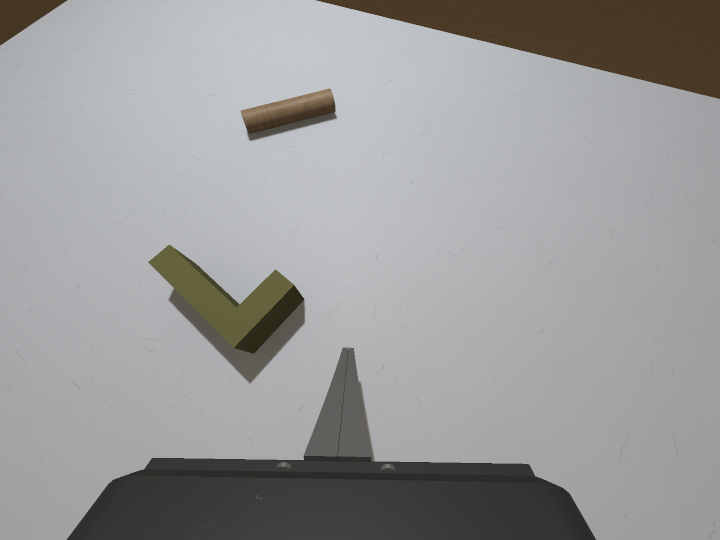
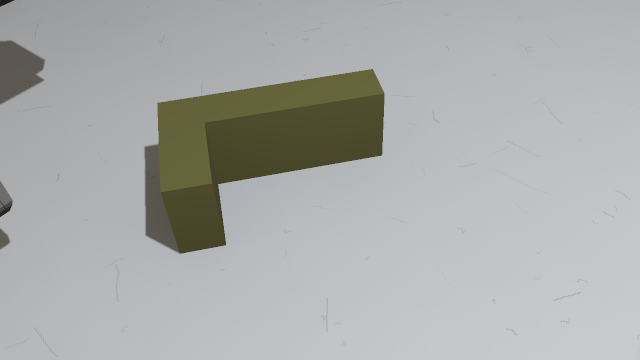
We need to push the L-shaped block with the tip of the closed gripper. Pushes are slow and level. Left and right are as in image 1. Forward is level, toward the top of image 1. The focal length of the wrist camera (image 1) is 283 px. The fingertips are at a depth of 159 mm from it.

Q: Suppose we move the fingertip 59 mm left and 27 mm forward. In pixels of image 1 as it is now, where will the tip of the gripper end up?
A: (251, 309)

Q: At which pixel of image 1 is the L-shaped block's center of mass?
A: (228, 300)

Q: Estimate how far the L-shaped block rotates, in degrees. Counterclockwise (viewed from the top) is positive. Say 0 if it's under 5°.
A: 0
